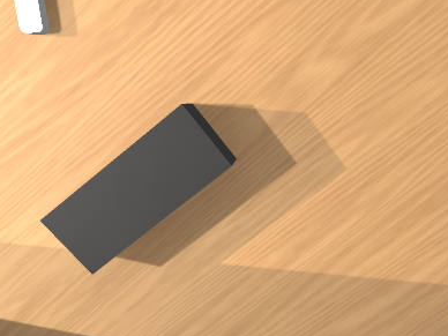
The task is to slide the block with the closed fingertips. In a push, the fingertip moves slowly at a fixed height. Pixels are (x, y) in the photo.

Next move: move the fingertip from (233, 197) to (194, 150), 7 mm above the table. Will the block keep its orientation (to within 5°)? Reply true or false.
false
